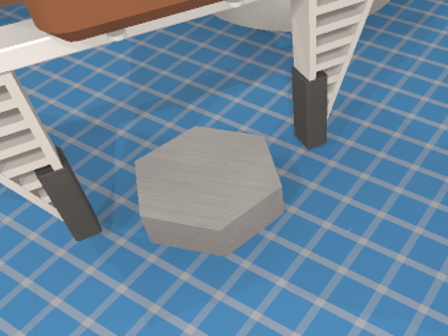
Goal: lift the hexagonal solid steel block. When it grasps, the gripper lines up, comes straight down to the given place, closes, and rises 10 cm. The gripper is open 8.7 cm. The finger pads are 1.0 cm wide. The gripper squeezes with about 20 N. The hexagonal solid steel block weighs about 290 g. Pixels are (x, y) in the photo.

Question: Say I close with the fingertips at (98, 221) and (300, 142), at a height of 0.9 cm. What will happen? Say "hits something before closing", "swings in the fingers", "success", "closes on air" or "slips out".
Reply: success
